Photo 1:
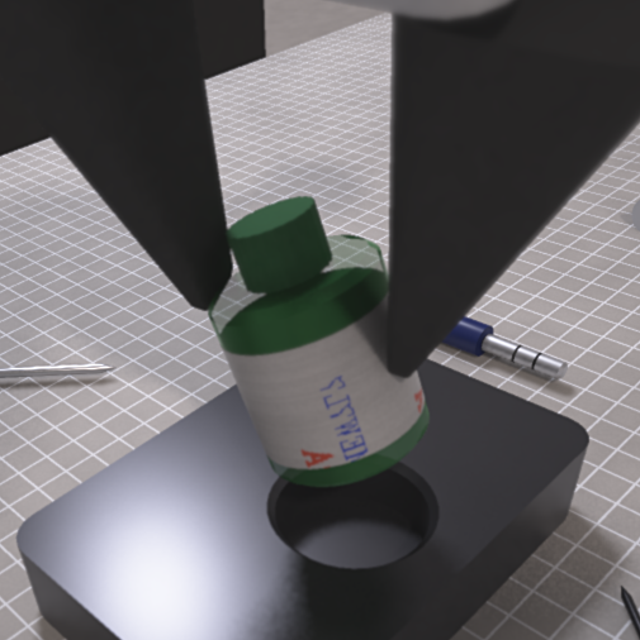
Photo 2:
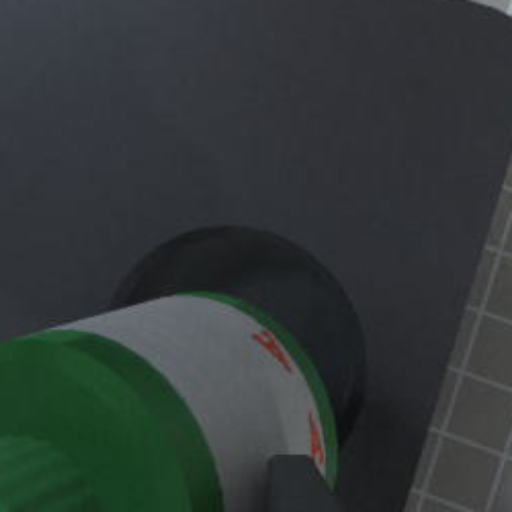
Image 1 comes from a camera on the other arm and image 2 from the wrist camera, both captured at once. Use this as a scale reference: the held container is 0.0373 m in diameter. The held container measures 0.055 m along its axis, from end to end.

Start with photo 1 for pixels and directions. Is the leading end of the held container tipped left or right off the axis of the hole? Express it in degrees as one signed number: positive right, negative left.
19
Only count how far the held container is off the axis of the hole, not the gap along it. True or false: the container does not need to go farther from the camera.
False
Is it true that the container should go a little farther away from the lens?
Yes
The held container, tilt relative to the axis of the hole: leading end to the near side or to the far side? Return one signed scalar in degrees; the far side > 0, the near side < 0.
-7
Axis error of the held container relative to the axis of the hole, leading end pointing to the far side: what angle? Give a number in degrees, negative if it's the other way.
-7
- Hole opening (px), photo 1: (351, 505)
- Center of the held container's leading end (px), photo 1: (349, 442)
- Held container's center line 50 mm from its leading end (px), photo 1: (277, 239)
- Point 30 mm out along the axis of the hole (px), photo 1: (356, 410)
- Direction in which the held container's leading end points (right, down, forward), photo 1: [0.37, 0.80, 0.47]
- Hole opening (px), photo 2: (230, 361)
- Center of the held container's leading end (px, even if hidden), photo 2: (213, 429)
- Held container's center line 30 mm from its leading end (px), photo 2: (94, 492)
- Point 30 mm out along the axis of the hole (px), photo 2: (206, 410)
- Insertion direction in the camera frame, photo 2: [0.13, 0.09, 0.99]
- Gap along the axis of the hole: 23.7 mm
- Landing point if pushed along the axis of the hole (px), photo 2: (231, 387)
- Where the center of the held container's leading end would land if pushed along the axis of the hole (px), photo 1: (346, 515)
